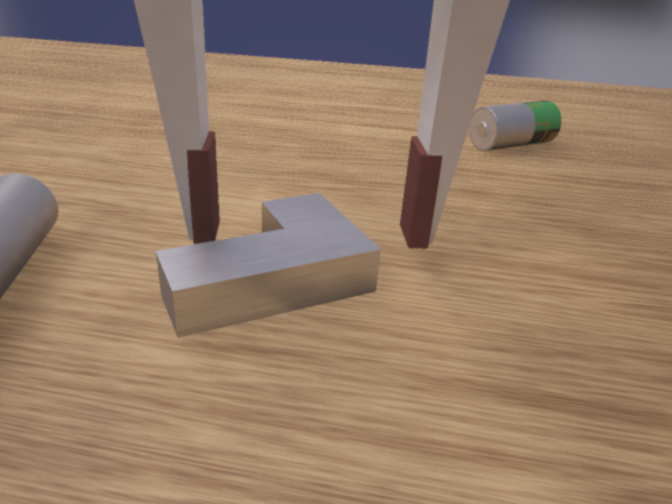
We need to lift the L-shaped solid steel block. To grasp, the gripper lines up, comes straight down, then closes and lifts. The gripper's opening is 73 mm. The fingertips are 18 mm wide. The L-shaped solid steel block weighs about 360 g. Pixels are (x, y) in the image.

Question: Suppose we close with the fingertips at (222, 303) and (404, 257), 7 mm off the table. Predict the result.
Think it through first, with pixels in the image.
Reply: Way in: a finger hits the L-shaped solid steel block at (209, 263).
Answer: A finger hits the L-shaped solid steel block on the way in.
